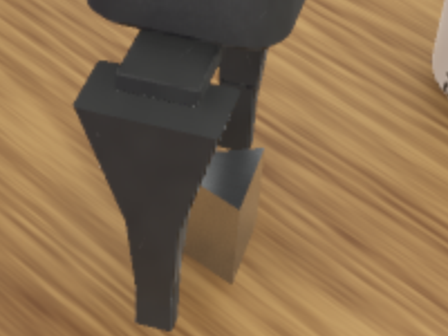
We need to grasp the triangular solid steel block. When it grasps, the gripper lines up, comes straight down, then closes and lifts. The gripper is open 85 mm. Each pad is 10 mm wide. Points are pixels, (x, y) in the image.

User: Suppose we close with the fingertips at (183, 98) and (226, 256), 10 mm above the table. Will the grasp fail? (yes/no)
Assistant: yes
